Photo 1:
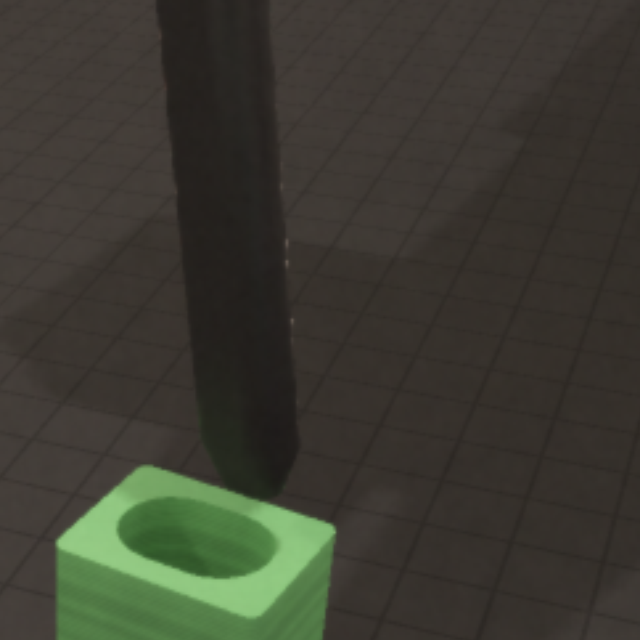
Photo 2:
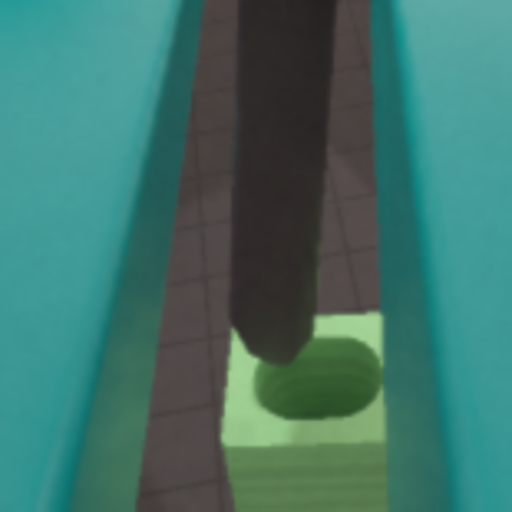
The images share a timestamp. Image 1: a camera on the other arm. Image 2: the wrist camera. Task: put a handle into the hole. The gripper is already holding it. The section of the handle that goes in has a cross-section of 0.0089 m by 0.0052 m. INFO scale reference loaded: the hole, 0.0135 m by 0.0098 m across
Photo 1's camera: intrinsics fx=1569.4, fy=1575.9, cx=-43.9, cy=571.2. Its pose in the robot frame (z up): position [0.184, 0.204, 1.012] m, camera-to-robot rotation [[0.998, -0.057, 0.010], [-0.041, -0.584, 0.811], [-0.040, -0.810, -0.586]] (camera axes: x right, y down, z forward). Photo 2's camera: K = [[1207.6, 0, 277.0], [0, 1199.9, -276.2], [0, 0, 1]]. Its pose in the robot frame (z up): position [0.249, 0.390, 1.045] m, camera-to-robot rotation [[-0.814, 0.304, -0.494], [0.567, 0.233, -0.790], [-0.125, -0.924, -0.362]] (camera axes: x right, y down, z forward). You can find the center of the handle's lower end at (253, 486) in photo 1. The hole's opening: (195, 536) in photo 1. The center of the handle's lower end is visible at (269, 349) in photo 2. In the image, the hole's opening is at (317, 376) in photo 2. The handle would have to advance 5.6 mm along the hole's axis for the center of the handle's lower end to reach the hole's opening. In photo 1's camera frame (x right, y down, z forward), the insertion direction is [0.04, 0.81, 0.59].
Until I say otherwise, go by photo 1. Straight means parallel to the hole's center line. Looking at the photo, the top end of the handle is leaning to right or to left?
left
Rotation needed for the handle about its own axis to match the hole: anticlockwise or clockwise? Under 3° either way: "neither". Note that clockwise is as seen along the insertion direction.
anticlockwise
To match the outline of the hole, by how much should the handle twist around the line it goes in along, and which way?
Anticlockwise, 21°.
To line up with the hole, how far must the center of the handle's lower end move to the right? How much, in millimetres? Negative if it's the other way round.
-4.3
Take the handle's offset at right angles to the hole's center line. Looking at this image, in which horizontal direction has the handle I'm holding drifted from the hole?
To the right.
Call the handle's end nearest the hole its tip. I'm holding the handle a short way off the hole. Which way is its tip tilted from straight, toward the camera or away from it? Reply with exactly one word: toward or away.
toward
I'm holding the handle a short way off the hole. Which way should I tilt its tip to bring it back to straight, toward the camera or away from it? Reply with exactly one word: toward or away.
away
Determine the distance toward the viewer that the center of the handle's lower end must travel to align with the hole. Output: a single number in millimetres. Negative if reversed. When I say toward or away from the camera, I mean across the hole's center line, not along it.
-0.6
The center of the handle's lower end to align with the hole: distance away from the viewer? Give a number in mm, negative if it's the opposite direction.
0.6
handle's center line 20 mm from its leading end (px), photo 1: (232, 245)
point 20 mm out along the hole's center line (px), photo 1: (208, 316)
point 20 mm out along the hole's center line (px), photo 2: (294, 227)
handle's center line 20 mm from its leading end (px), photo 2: (277, 195)
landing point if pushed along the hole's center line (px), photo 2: (276, 389)
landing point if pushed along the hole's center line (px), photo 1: (248, 544)
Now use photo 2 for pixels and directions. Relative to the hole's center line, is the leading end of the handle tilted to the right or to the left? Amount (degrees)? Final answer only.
9° left
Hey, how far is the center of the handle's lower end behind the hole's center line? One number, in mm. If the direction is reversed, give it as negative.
-0.5
